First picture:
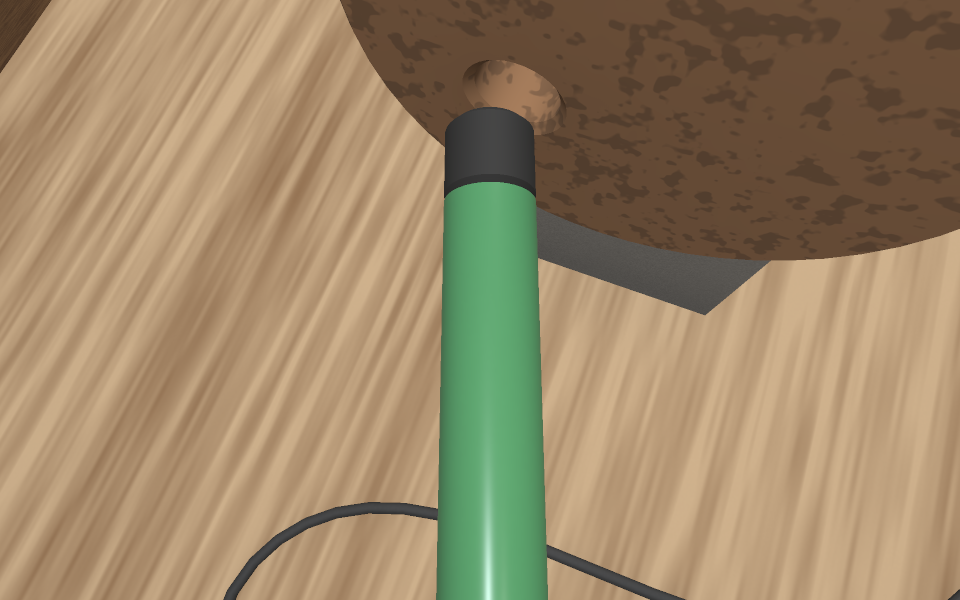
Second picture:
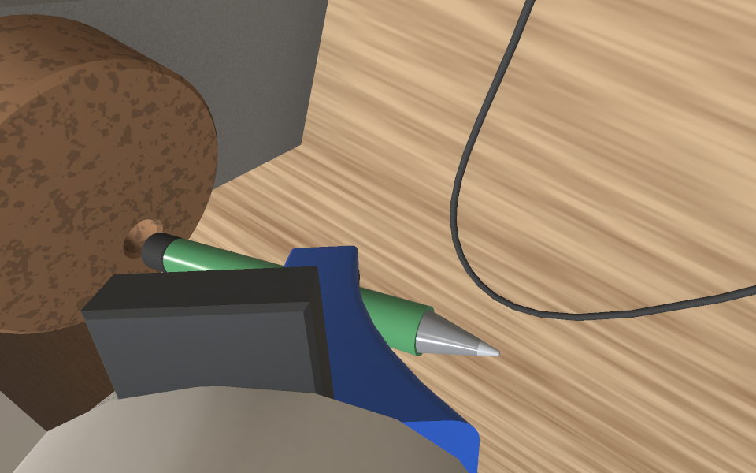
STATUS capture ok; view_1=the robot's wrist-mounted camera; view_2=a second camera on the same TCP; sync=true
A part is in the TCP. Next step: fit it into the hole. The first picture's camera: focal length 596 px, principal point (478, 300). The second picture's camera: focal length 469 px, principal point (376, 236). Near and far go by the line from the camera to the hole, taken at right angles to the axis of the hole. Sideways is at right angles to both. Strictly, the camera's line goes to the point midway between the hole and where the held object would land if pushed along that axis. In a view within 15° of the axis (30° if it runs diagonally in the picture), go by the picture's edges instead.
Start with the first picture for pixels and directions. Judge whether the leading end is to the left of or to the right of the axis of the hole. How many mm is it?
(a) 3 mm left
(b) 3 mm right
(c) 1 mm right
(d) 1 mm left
d
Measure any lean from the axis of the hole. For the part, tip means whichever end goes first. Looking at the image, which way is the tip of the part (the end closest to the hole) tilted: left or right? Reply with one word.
left
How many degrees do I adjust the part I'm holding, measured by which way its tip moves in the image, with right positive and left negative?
21°
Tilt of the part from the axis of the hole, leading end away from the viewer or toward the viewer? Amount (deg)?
5 deg away
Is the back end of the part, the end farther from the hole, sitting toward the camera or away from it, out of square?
Toward the camera
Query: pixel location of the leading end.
(489, 128)
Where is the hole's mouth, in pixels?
(513, 100)
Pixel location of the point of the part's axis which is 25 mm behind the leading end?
(490, 322)
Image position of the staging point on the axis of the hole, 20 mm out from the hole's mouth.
(455, 237)
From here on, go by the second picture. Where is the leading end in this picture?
(155, 249)
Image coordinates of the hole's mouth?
(143, 238)
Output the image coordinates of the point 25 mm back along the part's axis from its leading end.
(216, 268)
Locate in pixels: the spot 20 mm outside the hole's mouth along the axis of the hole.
(193, 272)
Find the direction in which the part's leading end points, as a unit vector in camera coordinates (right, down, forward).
[-0.88, -0.19, 0.44]
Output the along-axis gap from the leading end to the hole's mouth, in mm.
5
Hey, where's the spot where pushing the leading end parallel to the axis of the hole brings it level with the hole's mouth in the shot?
(143, 241)
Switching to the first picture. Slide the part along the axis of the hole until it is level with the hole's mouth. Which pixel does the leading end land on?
(503, 97)
